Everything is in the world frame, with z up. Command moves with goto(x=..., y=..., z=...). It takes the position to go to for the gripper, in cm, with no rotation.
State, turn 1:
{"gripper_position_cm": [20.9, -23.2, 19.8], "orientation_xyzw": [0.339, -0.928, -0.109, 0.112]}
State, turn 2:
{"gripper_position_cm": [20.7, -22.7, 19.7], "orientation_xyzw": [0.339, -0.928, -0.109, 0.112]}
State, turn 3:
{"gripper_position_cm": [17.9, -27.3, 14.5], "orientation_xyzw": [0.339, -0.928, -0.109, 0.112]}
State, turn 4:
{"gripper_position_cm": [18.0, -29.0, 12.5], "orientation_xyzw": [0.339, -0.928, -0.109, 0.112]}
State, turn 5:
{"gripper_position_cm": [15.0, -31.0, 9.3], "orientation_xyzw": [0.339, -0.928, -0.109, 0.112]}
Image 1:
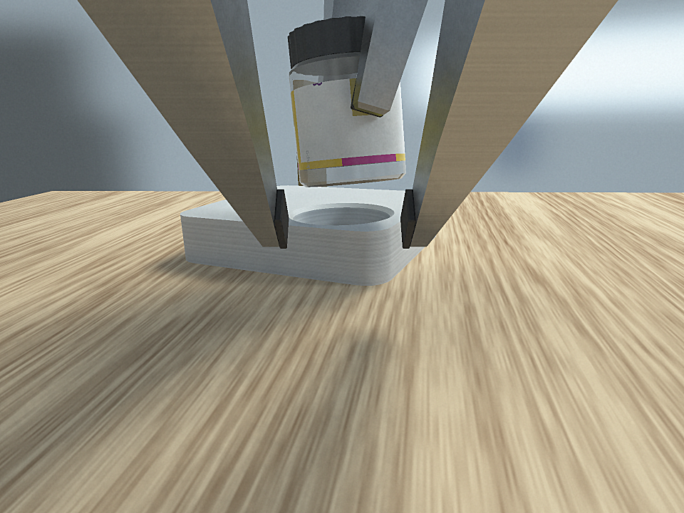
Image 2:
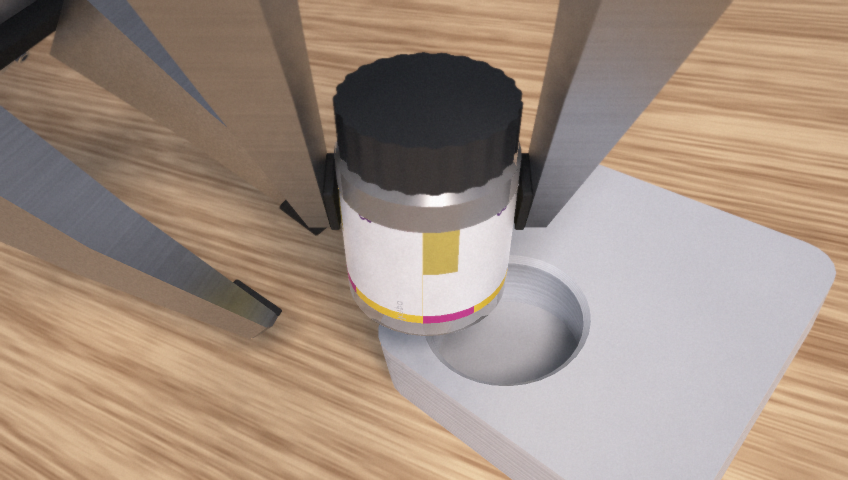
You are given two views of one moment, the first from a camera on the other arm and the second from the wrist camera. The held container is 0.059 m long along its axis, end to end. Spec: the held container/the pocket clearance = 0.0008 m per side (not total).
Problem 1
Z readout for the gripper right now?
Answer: 9.3 cm
